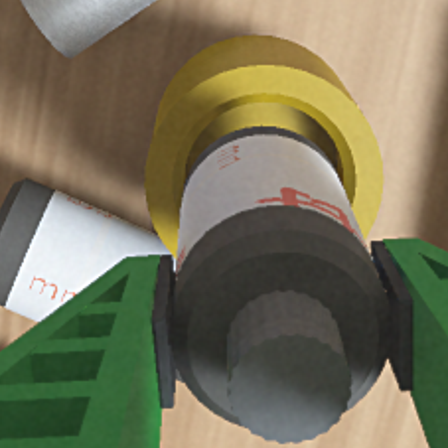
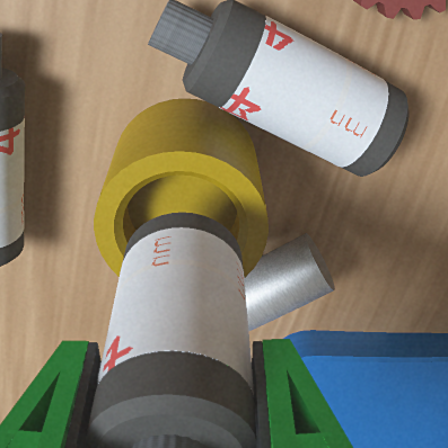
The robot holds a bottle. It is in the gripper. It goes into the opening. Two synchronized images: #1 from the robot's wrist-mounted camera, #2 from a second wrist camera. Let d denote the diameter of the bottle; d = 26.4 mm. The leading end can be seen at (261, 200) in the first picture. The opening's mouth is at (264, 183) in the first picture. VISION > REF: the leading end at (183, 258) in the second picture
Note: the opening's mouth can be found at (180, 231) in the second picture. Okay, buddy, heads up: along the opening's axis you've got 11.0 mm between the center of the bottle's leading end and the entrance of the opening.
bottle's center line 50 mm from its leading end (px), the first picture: (280, 321)
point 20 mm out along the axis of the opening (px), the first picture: (271, 218)
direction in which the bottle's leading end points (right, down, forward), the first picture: [-0.03, -0.35, 0.94]
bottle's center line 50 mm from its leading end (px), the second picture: (172, 430)
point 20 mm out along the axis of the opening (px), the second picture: (177, 280)
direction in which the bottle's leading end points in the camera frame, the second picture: [0.07, -0.40, 0.91]
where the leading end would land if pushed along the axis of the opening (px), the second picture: (184, 232)
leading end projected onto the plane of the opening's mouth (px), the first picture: (258, 182)
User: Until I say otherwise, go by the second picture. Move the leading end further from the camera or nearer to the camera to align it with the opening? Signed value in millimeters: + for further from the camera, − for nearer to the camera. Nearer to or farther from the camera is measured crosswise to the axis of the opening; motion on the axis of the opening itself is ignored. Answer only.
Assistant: -0.3
